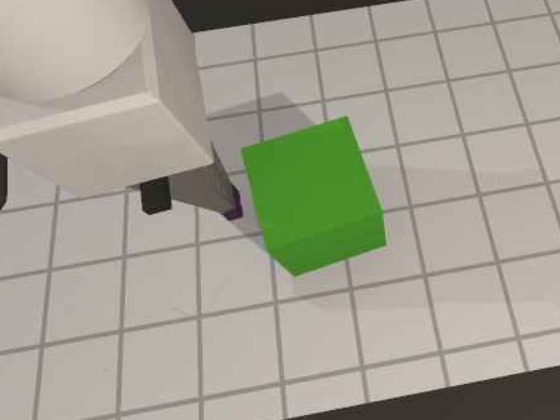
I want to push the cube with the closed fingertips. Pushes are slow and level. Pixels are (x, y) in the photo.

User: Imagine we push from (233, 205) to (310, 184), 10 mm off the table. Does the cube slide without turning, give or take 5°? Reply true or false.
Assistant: false
